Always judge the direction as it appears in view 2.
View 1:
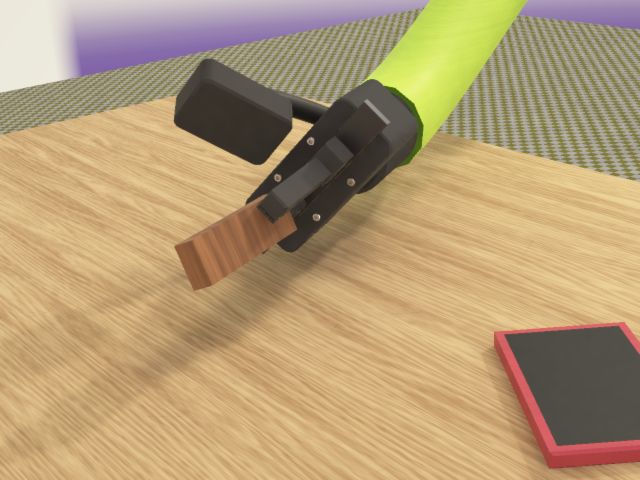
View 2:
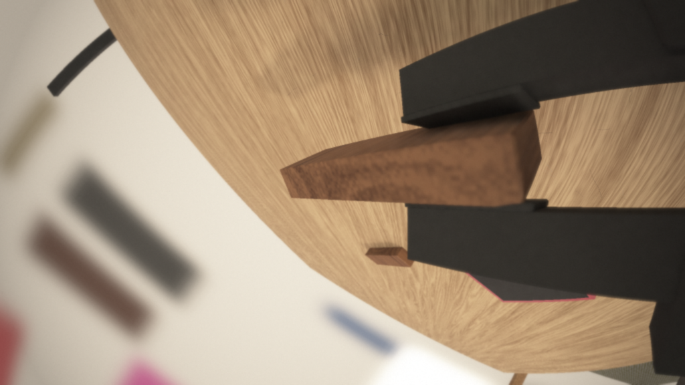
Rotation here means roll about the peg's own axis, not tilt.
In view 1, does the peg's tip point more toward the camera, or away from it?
toward

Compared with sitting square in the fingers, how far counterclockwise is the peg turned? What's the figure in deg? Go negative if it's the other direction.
23
